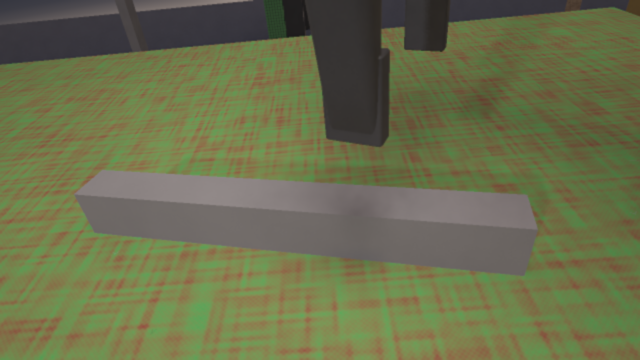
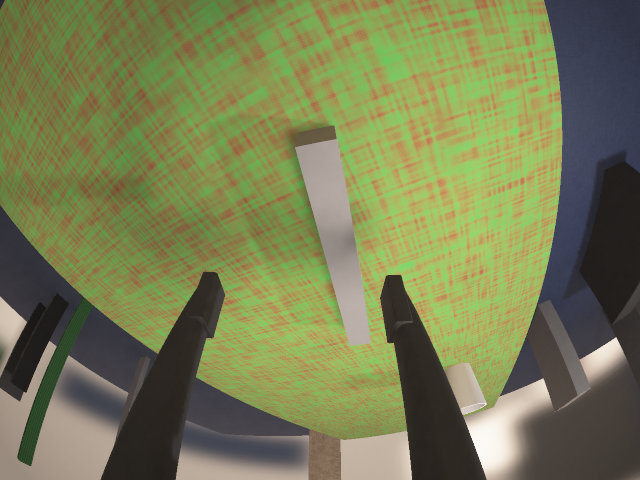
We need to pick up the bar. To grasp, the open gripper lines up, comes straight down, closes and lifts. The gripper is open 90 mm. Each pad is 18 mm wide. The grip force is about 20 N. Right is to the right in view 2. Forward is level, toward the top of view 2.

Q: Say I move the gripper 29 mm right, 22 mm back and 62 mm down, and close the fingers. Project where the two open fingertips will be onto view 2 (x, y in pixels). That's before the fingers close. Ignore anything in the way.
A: (285, 242) and (401, 243)

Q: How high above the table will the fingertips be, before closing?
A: 15 mm

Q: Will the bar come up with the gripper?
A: Yes

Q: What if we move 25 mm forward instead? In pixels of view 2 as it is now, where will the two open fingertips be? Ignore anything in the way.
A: (210, 251) and (390, 254)

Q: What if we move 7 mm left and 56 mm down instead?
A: (233, 224) and (360, 225)

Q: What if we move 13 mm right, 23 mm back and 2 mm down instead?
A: (251, 305) and (395, 307)

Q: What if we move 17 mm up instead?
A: (214, 308) and (387, 312)
